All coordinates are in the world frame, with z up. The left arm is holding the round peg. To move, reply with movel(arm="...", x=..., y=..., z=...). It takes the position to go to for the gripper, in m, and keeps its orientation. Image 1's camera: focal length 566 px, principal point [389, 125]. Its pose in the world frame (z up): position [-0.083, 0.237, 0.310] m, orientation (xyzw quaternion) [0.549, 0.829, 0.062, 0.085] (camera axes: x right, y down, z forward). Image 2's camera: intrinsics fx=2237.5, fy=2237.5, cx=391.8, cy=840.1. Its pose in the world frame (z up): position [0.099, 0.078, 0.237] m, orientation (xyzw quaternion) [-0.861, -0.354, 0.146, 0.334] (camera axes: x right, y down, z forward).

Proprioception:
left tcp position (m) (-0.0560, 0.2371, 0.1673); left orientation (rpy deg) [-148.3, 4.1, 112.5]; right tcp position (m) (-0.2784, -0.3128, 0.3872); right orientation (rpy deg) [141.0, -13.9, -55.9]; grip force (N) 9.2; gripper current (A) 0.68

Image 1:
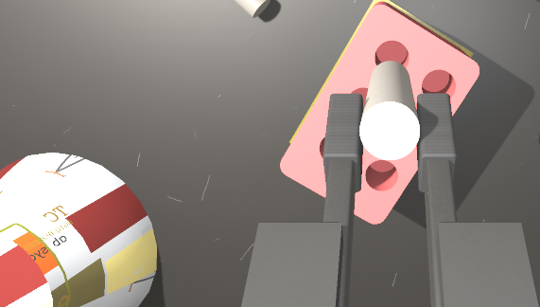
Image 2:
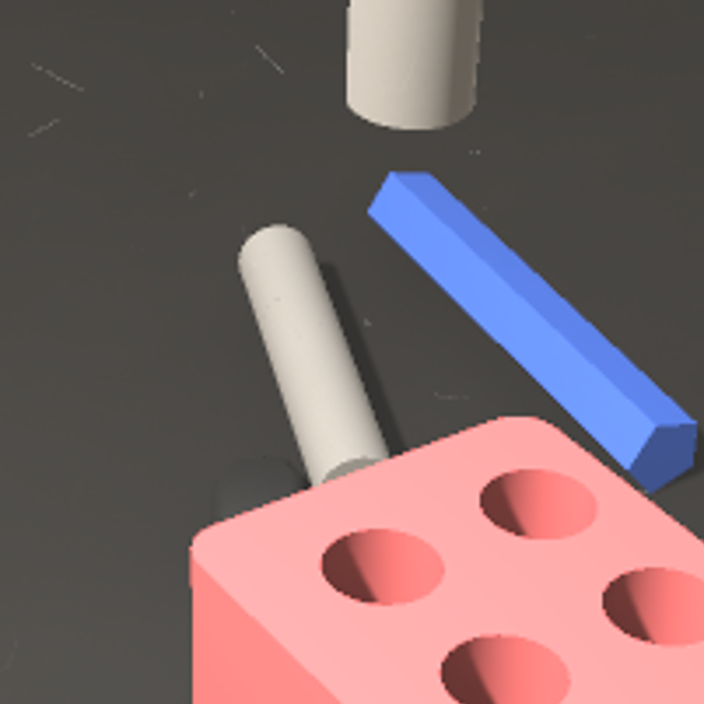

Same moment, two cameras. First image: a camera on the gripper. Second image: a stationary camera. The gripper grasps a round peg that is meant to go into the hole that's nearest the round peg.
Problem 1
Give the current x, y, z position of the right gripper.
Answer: (-0.2784, -0.3128, 0.3872)
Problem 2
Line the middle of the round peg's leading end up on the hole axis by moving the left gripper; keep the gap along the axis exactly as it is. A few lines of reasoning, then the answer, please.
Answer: Now at (-0.0560, 0.2371, 0.1673)
Move by (-0.0003, 0.0007, -0.0001)
x: -0.0560 - 0.0003 = -0.0563
y: 0.2371 + 0.0007 = 0.2378
z: 0.1673 - 0.0001 = 0.1672
Final answer: movel(arm="left", x=-0.0563, y=0.2378, z=0.1672)
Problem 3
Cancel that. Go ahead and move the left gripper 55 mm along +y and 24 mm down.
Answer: movel(arm="left", x=-0.0560, y=0.2921, z=0.1433)
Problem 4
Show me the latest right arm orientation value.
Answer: [141.0, -13.9, -55.9]
